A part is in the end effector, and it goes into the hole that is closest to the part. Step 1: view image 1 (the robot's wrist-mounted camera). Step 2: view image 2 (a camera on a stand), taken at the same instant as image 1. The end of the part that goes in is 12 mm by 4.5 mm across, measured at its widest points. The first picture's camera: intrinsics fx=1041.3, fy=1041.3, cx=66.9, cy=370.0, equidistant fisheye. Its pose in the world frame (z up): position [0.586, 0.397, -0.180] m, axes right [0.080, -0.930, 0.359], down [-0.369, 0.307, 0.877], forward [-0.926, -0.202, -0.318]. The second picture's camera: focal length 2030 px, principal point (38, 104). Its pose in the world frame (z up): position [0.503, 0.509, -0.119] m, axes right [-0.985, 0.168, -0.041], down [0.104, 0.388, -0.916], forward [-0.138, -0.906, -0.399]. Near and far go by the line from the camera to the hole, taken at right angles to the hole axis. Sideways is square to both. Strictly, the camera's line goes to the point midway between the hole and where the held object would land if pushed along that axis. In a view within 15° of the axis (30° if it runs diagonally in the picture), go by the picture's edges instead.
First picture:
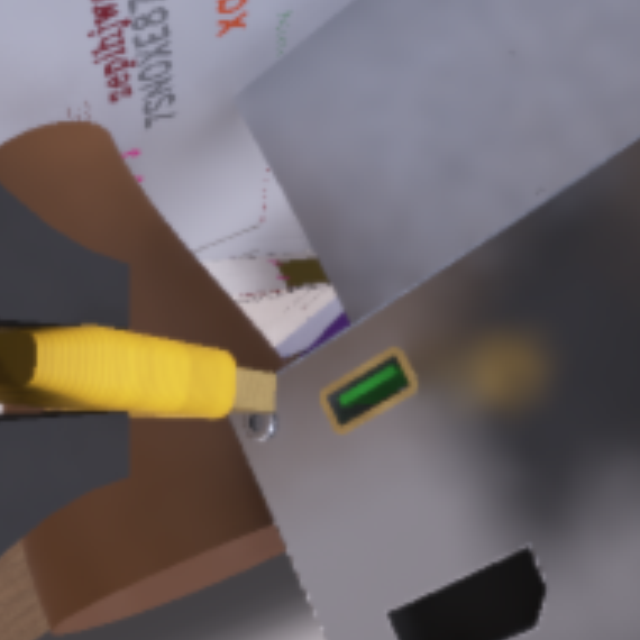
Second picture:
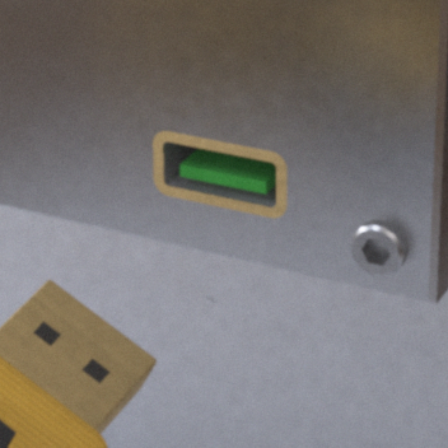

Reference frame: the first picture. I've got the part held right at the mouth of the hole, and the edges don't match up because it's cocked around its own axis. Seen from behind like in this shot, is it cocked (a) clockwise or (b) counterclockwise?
a
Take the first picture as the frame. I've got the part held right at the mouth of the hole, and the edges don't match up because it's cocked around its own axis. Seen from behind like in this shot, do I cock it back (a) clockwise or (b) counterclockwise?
b
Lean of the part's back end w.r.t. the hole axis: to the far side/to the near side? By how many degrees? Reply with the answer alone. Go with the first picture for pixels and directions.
far side, 1 degree
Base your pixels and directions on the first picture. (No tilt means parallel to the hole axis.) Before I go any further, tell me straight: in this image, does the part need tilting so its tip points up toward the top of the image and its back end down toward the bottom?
Yes
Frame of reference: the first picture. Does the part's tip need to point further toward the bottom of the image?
No
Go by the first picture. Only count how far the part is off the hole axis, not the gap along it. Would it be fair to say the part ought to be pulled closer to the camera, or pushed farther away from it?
pulled
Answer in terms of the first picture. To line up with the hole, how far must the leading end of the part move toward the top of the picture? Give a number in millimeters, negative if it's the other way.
0
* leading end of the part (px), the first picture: (232, 392)
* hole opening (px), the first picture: (367, 391)
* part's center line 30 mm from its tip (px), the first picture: (55, 368)
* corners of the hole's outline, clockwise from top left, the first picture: (325, 396), (395, 353), (411, 385), (340, 427)
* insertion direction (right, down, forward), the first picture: [0.66, 0.00, 0.75]
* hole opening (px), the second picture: (219, 174)
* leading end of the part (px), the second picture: (95, 333)
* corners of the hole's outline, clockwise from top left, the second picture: (163, 140), (276, 163), (276, 208), (164, 184)
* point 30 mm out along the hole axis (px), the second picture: (73, 306)
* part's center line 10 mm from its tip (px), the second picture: (36, 395)
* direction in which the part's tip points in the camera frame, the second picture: [0.52, -0.44, 0.73]
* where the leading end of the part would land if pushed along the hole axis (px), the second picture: (242, 194)
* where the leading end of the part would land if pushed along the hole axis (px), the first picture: (348, 388)
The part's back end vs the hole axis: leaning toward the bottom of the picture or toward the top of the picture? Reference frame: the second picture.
down
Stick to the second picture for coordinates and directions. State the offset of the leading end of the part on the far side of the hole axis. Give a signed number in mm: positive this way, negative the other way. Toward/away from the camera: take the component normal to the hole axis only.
0
